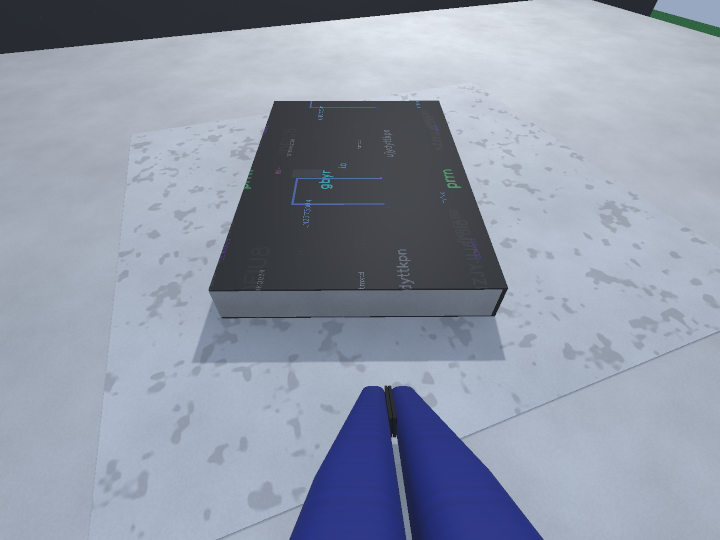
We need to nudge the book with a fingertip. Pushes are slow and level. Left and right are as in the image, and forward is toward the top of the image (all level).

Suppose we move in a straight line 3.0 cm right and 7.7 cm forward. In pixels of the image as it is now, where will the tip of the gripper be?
[440, 244]

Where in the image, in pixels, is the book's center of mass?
[357, 182]

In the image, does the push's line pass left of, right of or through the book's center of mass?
Right of it

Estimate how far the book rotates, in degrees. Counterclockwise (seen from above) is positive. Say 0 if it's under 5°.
13
